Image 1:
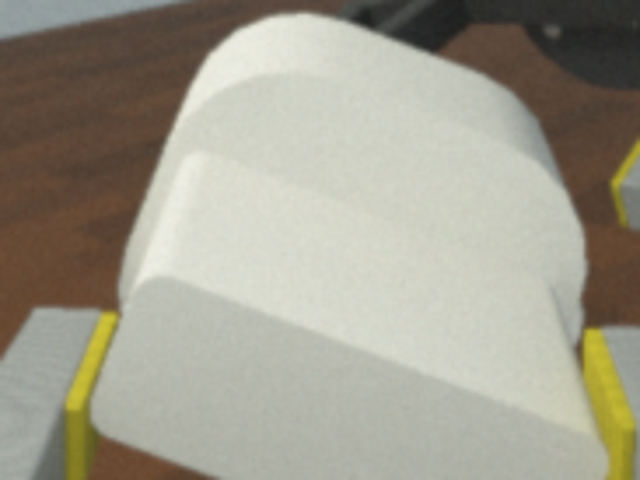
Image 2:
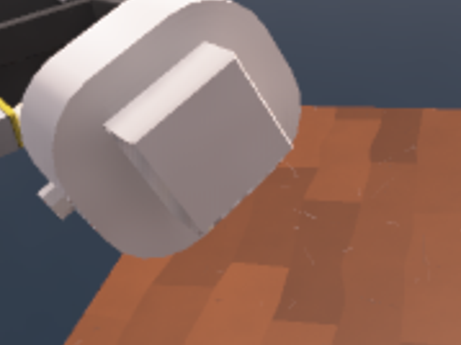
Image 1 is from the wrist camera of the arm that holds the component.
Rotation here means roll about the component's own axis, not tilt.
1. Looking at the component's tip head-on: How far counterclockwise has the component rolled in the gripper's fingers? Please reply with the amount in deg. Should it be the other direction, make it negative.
20
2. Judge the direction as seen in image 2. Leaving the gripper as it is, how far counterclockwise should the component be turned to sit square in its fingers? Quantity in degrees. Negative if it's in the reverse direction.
-20
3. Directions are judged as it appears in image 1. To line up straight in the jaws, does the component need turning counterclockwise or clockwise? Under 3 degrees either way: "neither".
counterclockwise
